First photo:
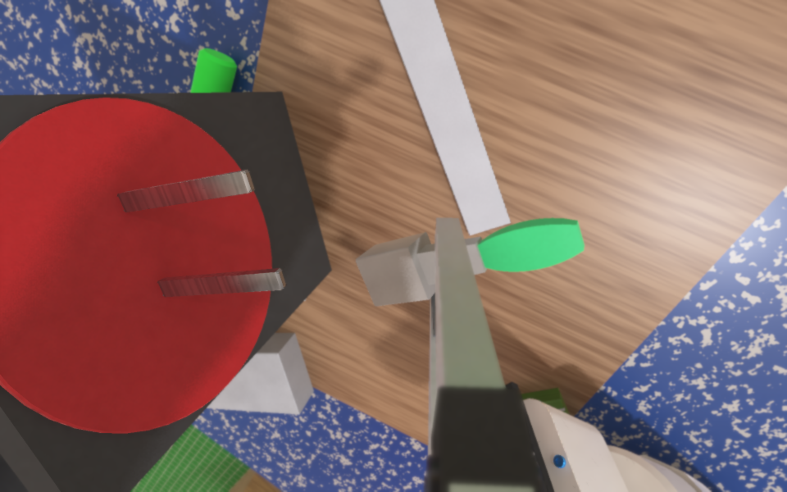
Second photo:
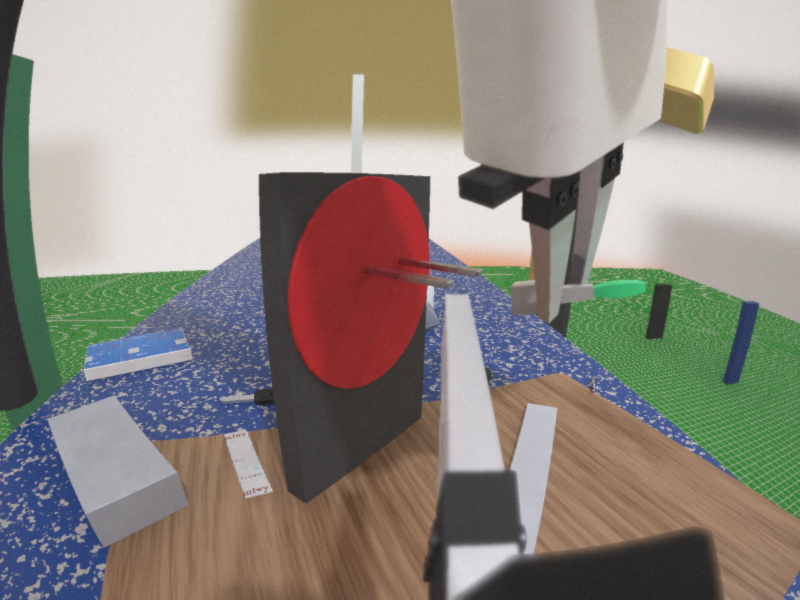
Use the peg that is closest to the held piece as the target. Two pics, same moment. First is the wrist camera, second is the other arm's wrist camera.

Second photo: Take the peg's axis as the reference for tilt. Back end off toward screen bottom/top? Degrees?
Toward screen top, 16°

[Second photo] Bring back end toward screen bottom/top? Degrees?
Toward screen bottom, 16°

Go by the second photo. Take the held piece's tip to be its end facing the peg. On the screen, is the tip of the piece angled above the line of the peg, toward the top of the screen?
No

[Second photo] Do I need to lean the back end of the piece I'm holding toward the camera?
Yes.

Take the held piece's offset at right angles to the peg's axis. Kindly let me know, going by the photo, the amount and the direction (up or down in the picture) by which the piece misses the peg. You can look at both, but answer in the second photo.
Down, 0.9 mm

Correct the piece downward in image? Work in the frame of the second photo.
No

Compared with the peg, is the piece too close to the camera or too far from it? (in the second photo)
Too close
